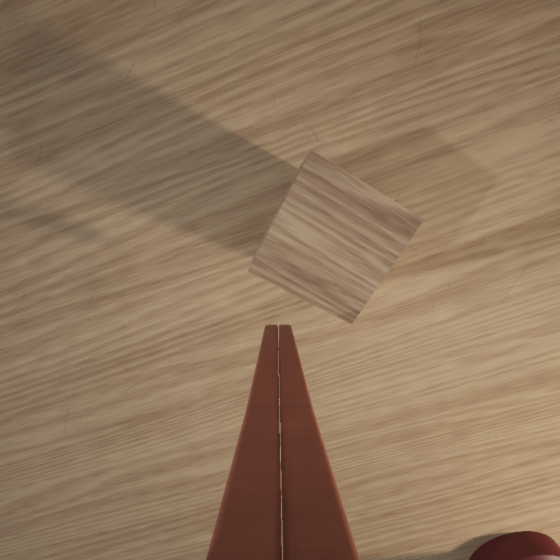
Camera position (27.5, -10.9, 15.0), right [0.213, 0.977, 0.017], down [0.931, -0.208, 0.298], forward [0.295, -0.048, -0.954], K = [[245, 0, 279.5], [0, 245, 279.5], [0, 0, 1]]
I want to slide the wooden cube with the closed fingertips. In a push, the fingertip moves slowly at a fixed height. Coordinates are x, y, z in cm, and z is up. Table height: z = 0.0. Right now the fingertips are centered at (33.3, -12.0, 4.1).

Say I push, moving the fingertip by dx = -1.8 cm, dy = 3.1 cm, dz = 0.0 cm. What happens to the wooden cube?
It slides, and turns counterclockwise by about 20° (seen from above).

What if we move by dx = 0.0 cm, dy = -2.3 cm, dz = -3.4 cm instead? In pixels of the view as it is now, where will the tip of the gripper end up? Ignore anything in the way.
(241, 309)

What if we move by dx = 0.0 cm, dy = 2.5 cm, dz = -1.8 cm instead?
(322, 303)

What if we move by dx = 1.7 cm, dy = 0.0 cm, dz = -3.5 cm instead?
(283, 325)

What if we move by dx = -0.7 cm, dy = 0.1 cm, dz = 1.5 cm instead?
(276, 330)

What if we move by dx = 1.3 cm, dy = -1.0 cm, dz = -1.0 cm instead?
(265, 344)

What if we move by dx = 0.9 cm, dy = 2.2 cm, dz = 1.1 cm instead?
(330, 346)

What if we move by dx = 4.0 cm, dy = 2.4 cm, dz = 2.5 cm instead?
(351, 424)
